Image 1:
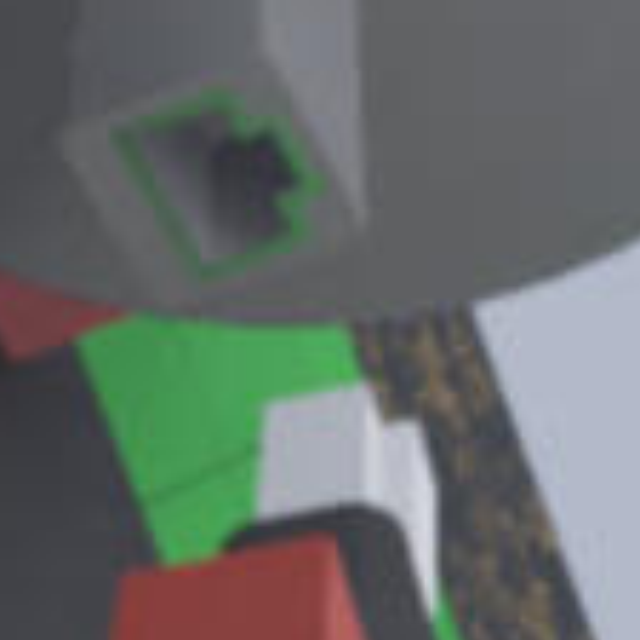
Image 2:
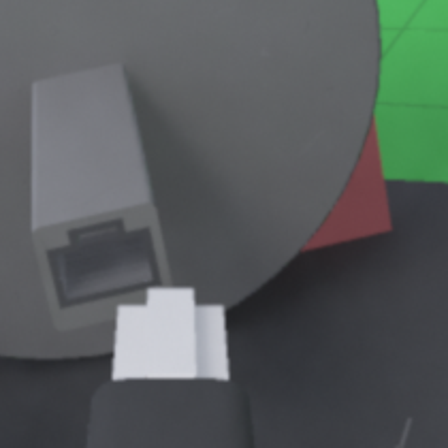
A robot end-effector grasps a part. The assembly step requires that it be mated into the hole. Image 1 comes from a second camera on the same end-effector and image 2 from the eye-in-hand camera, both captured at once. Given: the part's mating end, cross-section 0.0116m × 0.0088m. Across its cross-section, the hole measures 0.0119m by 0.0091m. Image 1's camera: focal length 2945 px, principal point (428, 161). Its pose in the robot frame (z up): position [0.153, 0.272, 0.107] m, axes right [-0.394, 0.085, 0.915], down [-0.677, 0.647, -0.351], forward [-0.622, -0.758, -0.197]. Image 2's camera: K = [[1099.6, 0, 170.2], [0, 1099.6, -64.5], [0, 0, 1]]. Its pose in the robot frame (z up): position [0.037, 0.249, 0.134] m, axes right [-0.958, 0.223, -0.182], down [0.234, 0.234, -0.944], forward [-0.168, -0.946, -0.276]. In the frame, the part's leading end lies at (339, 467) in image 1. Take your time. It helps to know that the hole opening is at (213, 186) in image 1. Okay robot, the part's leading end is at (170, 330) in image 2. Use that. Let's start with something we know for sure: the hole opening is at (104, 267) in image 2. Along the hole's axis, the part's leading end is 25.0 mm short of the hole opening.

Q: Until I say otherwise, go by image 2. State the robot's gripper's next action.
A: Tilt the part's tail end 7° to the right, pivoting on its tip. Turn it 10° anticlockwise, as seen from its tail end. Move the part 0.0068 m to the left and 0.0063 m further from the camera. Then guide it straight in.
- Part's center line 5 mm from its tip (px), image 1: (337, 513)
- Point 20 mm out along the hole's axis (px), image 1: (208, 367)
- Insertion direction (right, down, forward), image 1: [-0.04, -0.57, 0.82]
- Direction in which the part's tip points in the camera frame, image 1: [0.00, -0.47, 0.88]
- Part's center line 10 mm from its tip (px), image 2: (170, 389)
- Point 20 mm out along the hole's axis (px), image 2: (115, 360)
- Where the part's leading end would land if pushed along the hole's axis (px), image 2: (148, 218)
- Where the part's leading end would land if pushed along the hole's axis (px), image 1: (333, 232)
